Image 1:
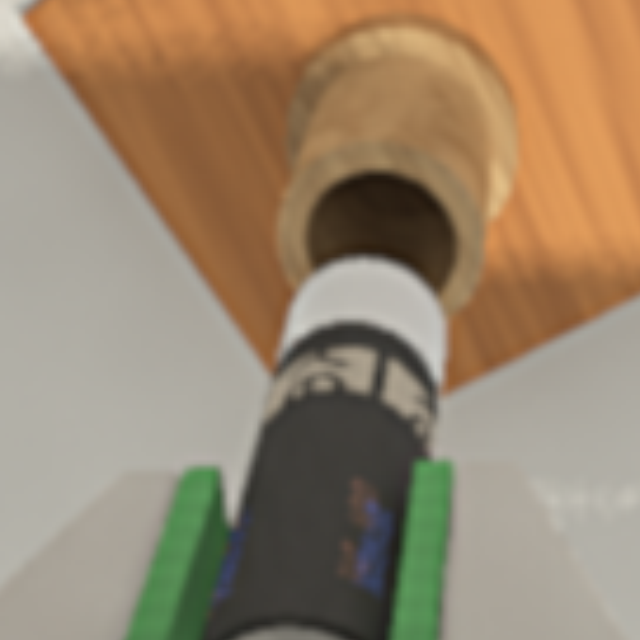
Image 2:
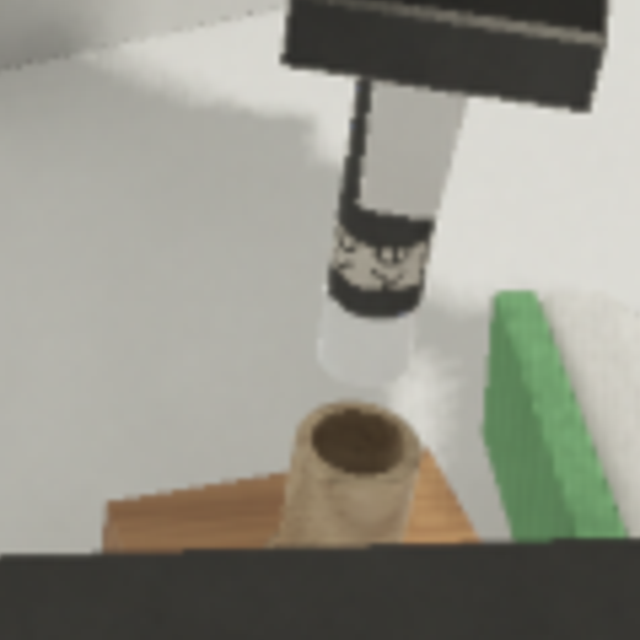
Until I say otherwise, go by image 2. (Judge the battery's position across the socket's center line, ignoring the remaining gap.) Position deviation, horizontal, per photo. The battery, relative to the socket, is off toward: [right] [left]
Left
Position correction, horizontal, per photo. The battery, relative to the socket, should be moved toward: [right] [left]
Right
